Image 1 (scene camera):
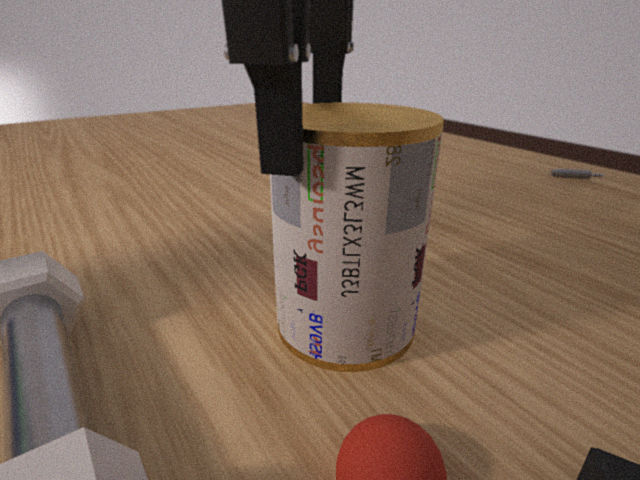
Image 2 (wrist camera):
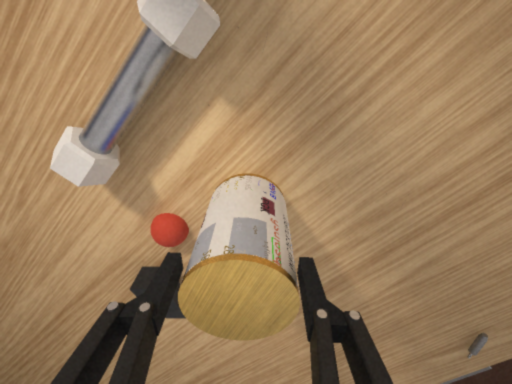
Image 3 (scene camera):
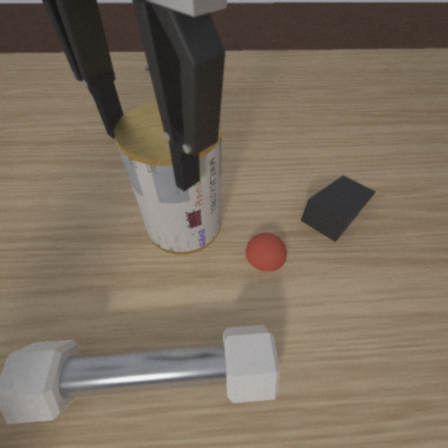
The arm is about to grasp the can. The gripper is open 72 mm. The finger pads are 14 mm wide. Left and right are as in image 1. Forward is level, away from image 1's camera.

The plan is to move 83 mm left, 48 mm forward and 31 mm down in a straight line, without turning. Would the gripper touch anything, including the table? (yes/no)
no
